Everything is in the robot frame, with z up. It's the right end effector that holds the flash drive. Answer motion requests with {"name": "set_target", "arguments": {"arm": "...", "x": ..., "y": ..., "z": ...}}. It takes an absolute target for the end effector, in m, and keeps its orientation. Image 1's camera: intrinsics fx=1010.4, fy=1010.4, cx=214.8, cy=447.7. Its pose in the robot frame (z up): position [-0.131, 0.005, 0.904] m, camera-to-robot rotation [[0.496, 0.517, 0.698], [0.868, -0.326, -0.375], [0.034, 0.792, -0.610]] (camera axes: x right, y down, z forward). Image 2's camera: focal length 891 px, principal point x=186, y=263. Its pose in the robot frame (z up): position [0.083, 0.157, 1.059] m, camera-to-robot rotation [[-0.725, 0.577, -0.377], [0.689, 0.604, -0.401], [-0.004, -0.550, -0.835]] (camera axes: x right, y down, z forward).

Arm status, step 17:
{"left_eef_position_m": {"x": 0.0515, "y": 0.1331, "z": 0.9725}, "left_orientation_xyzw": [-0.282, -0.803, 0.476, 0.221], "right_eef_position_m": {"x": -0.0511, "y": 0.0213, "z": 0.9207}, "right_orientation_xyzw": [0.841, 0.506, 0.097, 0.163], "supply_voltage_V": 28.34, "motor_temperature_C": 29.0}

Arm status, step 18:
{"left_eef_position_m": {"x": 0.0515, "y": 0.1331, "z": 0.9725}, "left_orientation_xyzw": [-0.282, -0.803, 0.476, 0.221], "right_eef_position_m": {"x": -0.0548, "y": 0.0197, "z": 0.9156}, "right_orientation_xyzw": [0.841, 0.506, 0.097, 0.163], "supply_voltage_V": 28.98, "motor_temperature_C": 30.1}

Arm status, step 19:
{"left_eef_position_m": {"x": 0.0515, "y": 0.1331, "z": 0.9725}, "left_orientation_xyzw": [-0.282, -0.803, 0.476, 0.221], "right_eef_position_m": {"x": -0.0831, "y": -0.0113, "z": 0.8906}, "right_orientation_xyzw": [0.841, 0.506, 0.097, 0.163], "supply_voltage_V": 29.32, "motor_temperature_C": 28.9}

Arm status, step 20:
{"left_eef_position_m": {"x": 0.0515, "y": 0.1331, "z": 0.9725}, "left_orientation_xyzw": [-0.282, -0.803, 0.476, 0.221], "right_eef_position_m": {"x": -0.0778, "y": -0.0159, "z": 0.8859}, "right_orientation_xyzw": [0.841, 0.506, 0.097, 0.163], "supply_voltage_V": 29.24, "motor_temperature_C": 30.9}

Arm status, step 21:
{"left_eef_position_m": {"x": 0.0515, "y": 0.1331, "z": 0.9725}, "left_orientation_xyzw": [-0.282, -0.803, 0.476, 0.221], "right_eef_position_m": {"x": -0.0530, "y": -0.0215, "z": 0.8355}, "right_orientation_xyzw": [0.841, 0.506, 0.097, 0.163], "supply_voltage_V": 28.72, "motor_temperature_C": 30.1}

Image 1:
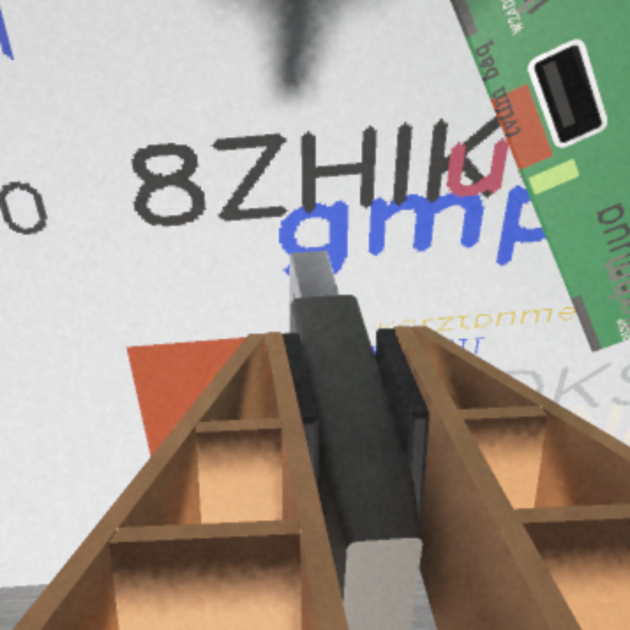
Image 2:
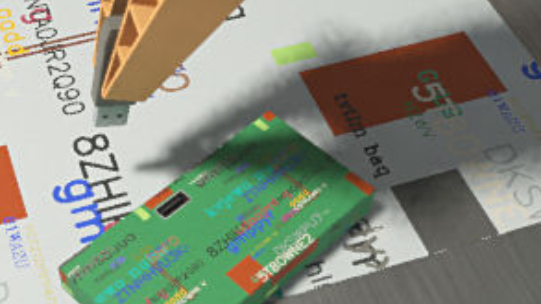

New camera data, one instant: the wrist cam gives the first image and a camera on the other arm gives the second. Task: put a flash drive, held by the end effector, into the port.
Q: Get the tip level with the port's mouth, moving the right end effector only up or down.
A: {"name": "set_target", "arguments": {"arm": "right", "x": -0.0530, "y": -0.0215, "z": 0.8202}}
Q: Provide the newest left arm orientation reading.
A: [-0.282, -0.803, 0.476, 0.221]
